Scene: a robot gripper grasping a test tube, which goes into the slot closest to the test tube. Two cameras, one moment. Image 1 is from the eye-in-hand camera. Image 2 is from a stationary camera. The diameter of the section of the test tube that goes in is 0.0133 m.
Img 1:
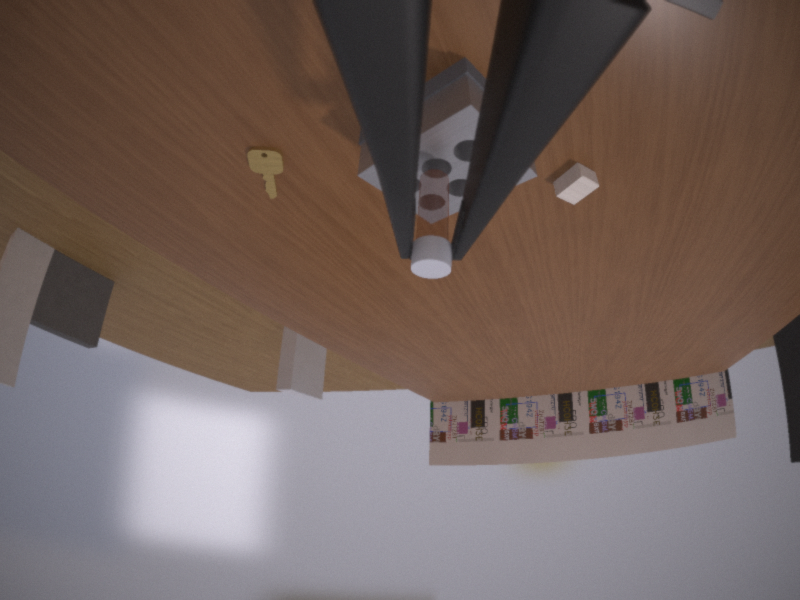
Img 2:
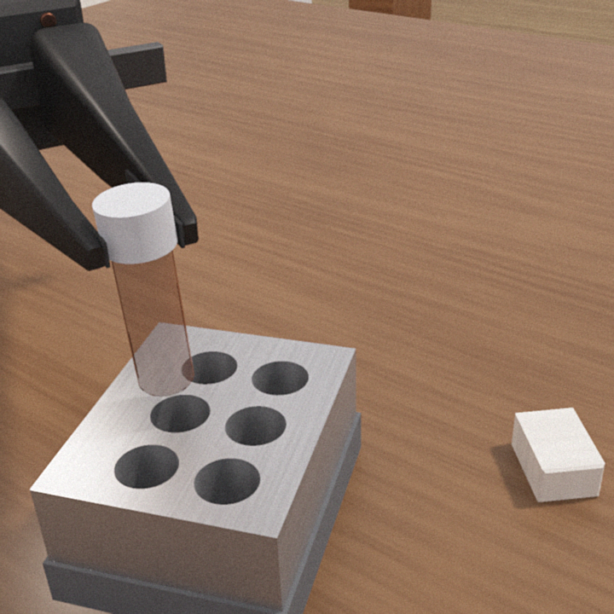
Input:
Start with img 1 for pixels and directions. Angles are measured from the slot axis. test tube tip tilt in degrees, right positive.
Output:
2

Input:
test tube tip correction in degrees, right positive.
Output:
-2

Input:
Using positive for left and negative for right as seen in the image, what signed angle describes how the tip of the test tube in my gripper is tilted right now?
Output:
-2°

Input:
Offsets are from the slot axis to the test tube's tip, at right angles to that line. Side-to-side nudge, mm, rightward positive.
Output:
1 mm

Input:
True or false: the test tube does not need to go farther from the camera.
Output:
False

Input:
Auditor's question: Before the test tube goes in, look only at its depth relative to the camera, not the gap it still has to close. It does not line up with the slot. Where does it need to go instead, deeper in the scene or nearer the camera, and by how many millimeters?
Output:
Deeper in the scene, 3 mm

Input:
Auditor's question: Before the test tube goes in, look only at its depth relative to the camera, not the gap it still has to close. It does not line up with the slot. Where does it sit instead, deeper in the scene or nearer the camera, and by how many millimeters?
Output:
Nearer the camera, 3 mm
